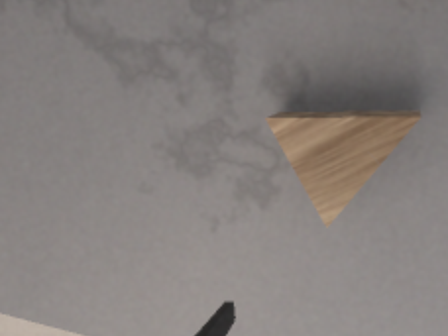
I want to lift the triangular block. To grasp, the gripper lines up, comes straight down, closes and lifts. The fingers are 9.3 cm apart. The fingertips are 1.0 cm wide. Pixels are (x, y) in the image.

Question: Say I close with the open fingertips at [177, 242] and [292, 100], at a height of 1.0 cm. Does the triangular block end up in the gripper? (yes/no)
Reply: no
